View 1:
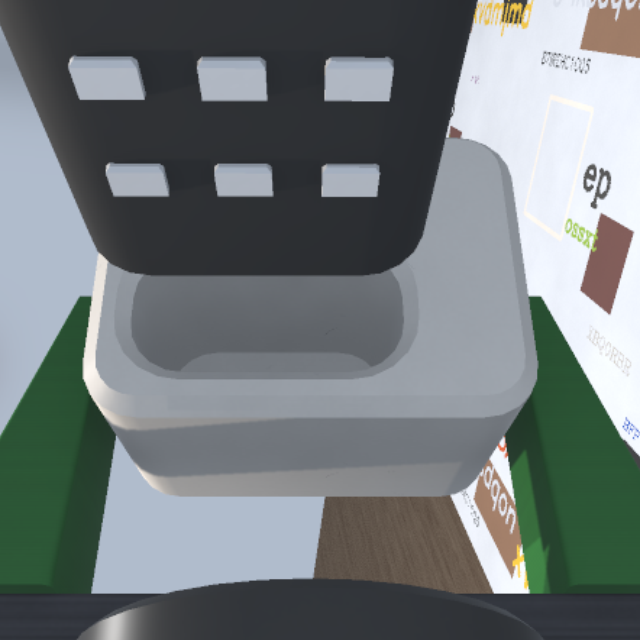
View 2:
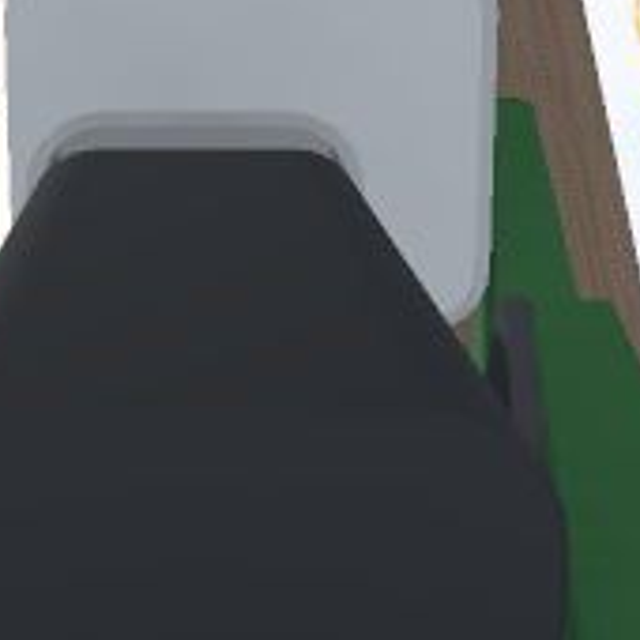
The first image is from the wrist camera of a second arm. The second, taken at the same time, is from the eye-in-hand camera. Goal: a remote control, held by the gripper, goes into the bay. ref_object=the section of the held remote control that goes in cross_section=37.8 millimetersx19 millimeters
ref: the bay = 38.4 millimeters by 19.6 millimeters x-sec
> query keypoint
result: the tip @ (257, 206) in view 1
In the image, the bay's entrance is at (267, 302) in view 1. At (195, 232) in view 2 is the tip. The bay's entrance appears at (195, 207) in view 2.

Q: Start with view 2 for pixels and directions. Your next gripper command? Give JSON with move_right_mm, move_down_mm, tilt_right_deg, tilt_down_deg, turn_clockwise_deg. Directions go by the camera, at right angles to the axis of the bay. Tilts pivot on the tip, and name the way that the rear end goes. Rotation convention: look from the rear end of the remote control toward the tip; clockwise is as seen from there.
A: {"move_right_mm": 0.0, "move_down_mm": 0.0, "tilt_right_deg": 0, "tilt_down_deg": 0, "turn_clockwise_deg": 0}

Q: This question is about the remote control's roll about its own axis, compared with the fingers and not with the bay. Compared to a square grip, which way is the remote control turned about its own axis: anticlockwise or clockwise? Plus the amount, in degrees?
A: 0.0 degrees
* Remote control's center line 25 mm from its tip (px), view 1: (242, 29)
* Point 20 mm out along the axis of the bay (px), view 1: (258, 217)
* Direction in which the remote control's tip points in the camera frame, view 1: [-0.01, 0.44, 0.90]
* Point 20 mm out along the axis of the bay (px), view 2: (195, 229)
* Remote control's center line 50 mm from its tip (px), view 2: (198, 311)
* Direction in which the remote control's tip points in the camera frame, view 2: [-0.03, -0.28, 0.96]
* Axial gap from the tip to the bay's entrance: 22.2 mm
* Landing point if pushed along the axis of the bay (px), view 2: (196, 207)
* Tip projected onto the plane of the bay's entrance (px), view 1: (267, 302)
